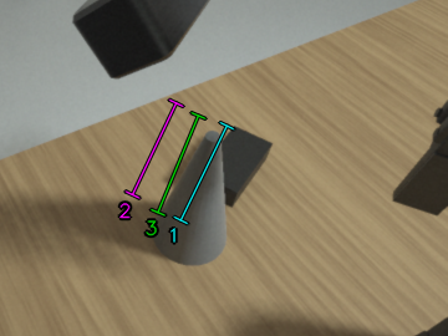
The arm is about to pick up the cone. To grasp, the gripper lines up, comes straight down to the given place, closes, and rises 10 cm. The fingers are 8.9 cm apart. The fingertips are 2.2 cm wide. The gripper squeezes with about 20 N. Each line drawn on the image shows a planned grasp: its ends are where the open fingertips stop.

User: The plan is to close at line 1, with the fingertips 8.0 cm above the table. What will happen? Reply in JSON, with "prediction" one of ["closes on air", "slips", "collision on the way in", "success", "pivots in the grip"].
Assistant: {"prediction": "success"}
